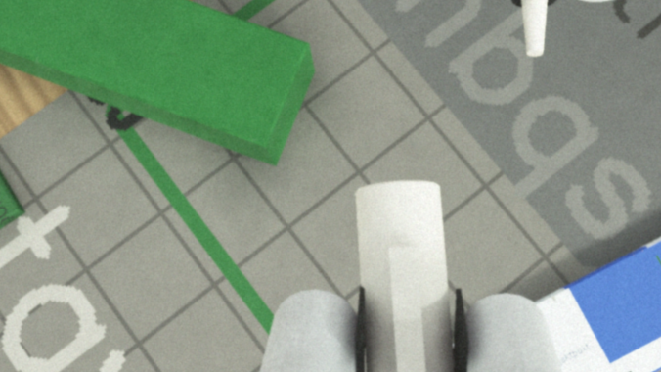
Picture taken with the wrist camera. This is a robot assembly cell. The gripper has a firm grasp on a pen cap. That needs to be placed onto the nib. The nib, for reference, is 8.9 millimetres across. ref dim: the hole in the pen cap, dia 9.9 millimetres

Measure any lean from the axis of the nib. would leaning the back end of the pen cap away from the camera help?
no

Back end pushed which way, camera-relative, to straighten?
Toward the camera.

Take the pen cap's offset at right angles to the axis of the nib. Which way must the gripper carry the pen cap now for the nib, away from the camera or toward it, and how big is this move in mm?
Away from the camera, 7.6 mm.

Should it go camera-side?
No.

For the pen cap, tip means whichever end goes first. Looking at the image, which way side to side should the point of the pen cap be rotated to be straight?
Right

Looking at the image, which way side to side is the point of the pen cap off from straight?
Left

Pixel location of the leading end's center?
[397, 188]

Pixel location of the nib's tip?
[534, 53]

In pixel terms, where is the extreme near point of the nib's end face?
[535, 50]

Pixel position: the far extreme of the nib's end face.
[534, 56]

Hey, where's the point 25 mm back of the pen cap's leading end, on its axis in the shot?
[409, 350]

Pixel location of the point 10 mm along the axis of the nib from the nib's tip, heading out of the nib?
[535, 108]

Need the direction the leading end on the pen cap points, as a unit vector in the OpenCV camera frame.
[-0.06, -0.97, 0.23]

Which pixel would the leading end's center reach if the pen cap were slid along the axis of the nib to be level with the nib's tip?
[403, 35]

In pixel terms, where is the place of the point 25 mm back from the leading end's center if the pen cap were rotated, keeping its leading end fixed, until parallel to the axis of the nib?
[391, 350]
